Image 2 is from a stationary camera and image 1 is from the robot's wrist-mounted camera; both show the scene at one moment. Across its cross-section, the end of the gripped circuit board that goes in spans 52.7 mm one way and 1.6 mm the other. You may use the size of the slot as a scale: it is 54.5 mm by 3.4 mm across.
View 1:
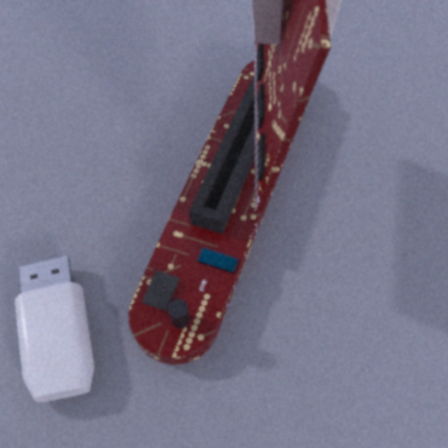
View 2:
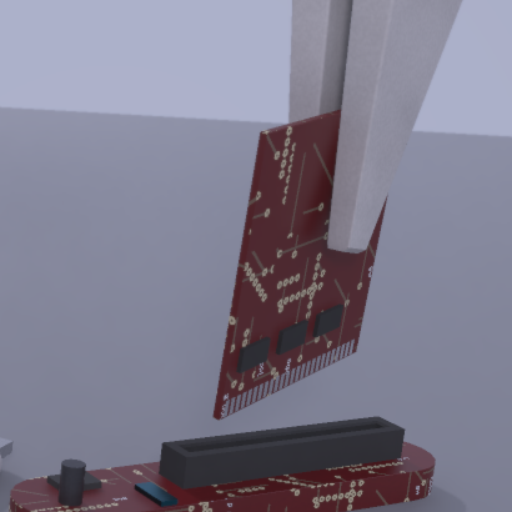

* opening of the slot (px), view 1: [244, 130]
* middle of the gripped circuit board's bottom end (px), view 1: [257, 120]
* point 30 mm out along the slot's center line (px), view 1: [247, 54]
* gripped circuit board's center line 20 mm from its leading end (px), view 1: [271, 72]
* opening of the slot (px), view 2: [287, 435]
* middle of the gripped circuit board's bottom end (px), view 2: [288, 383]
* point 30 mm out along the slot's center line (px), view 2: [305, 303]
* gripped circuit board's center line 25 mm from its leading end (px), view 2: [308, 274]
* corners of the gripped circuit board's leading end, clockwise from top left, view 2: [214, 417], [348, 351], [354, 353], [220, 420]
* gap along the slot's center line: 14.2 mm
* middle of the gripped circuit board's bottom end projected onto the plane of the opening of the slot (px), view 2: [280, 447]
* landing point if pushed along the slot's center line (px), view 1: [255, 152]

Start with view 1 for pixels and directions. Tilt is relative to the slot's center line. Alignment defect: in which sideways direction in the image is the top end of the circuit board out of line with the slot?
Right

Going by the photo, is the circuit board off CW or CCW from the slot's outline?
It's off 19.5° CCW.

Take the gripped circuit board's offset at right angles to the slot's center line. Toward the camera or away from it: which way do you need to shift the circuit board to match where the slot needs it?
Away

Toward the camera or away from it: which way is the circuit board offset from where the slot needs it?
Toward

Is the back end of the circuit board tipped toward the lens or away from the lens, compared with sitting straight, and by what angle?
Toward the lens, 5.5°

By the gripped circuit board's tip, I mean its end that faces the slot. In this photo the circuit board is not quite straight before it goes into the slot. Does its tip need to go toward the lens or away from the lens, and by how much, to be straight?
Toward the lens, 5.5°

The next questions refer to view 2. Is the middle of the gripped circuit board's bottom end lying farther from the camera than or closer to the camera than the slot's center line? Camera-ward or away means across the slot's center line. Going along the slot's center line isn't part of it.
closer

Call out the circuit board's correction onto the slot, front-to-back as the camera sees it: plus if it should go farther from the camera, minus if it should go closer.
+8.4 mm
